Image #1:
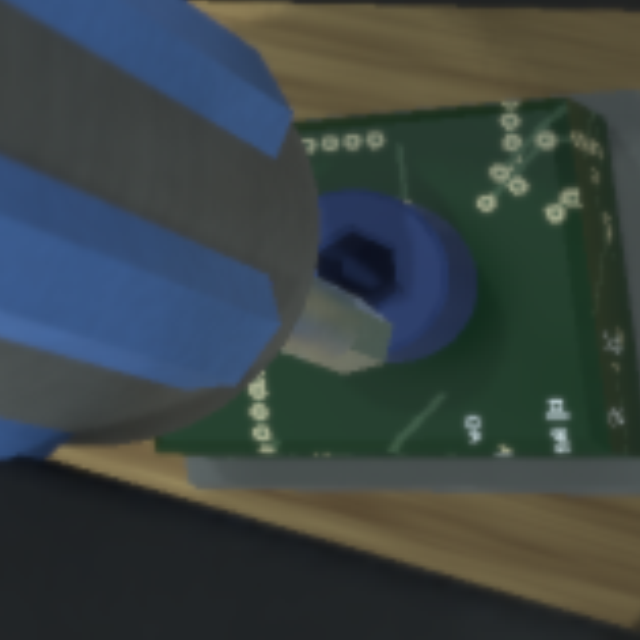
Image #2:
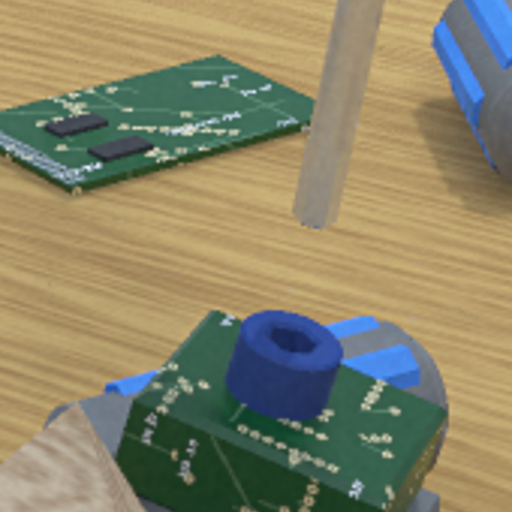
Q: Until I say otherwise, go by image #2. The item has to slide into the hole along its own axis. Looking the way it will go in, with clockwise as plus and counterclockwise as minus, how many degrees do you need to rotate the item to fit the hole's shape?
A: -15°
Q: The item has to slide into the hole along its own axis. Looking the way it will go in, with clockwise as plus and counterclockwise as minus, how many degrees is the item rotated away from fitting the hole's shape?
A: +15°
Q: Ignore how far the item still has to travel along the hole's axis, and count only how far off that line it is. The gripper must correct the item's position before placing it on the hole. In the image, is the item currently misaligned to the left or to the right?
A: To the left
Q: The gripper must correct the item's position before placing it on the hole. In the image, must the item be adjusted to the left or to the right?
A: To the right
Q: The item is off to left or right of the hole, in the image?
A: Left
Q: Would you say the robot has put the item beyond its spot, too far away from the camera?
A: Yes
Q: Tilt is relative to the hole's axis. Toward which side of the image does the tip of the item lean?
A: Right
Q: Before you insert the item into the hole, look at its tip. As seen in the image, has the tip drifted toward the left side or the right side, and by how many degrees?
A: The right side, 5 degrees
